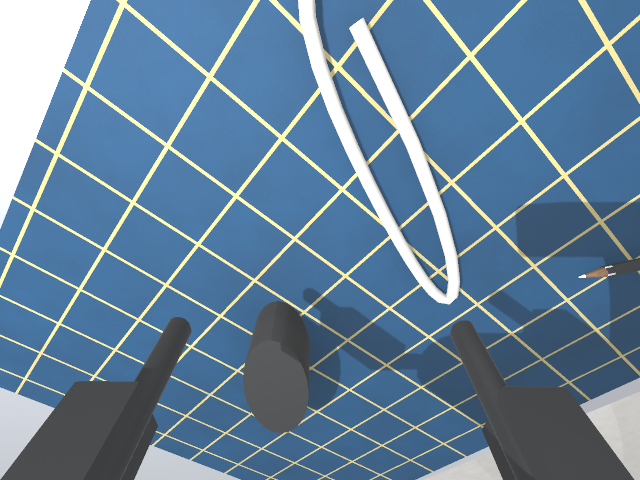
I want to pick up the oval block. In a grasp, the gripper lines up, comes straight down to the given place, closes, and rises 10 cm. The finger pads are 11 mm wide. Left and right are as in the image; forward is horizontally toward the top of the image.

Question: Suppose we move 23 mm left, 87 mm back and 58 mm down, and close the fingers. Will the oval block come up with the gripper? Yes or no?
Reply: Yes

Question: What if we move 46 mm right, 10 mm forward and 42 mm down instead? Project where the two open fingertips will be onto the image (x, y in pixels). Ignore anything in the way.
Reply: (312, 246) and (518, 249)

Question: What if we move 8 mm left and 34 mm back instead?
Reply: (190, 378) and (415, 381)

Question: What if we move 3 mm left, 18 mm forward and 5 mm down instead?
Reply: (179, 279) and (447, 282)

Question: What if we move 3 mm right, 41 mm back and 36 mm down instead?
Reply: (235, 329) and (416, 331)
